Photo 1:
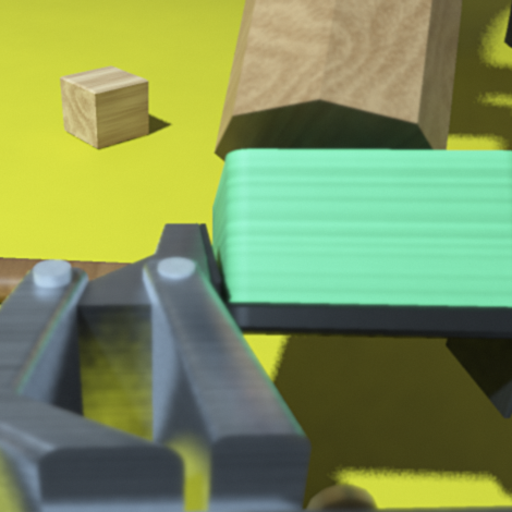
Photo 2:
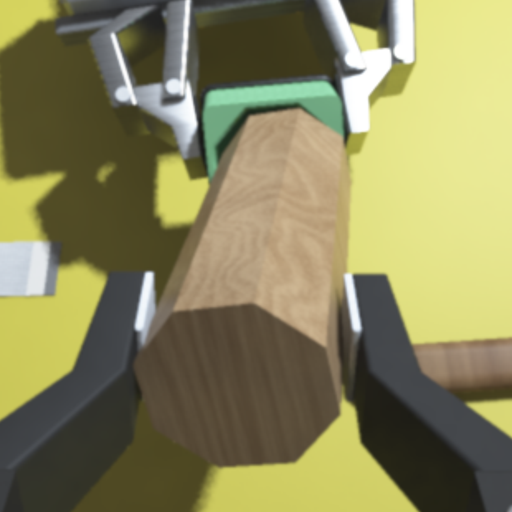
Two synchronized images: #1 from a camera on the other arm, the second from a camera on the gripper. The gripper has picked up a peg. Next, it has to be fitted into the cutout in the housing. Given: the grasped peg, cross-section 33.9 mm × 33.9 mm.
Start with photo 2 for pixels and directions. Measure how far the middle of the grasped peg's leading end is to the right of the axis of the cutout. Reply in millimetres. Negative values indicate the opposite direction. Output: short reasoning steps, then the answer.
Tip at (286, 168), cutout at (276, 166)
Gap along the axis ≈ 4.3 mm
Pushed straight in, it lands at (285, 163)
Its miss has a component of 9.3 px to the right
Scale that way ≈ 3.52 px/mm
Offset = 9.3 / 3.52 = 2.6 mm
Answer: 2.6

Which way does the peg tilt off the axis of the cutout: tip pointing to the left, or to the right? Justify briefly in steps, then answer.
Tip at (286, 168)
50 mm back along its center line: (263, 268)
If it were straight, that would be at (304, 237)
The difference has a component of 47.4 px to the left
At about 4.64 px/mm, that's 47.4 / 4.64 = 10.2 mm
Its back end leans asin(10.2 / 50) = 12° that way, so its tip points to the right
Answer: Right

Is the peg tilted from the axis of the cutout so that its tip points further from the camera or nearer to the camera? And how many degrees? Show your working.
Tip at (286, 168)
50 mm back along its center line: (263, 268)
If it were straight, that would be at (304, 237)
The difference has a component of 23.0 px further from the camera
At about 4.33 px/mm, that's 23.0 / 4.33 = 5.3 mm
Its back end leans asin(5.3 / 50) = 6° that way, so its tip points nearer to the camera
Answer: 6° nearer
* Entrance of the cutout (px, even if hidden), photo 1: (337, 186)
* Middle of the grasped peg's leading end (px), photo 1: (322, 160)
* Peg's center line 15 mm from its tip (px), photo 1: (334, 80)
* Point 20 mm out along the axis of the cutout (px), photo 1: (335, 70)
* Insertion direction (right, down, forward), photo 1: [-0.02, 0.99, -0.12]
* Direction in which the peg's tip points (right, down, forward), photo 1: [-0.21, 0.95, -0.24]
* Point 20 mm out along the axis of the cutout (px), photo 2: (281, 189)
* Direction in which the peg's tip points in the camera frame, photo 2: [0.13, -0.35, 0.93]
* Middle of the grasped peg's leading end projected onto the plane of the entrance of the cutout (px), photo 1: (322, 185)

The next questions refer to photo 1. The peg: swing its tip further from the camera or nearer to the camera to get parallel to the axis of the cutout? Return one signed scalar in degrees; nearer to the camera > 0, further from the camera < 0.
-10

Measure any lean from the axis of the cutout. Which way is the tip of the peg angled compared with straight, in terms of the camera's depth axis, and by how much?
Toward the camera, 10°
